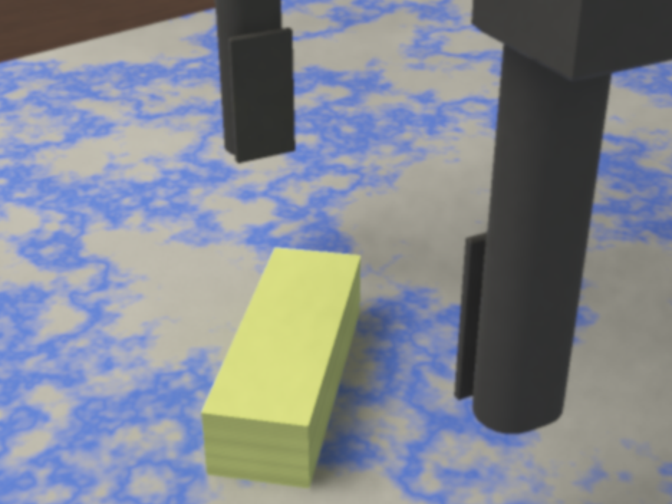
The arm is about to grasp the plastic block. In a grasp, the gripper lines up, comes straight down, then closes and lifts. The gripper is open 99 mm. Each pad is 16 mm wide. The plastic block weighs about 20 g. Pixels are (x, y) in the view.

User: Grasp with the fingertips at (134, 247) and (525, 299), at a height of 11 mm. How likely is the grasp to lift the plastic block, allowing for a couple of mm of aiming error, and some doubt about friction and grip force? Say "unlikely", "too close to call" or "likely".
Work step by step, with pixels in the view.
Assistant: Way in: clear.
The fingers overlap it by 5 mm from their tips.
Width at the pads: 21 mm
Once gripped, the pads press on it head-on.
Weight: about 20 g
Center of mass: (290, 355), 28 mm horizontally from the middle of where it's gripped
The pads can hold that.
Answer: likely
